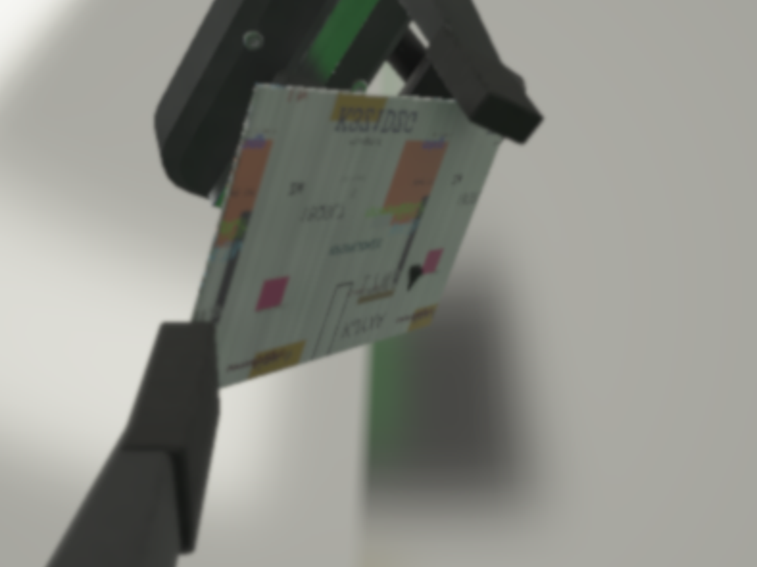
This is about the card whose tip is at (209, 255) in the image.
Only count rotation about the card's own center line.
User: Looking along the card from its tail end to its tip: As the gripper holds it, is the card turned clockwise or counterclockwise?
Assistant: clockwise
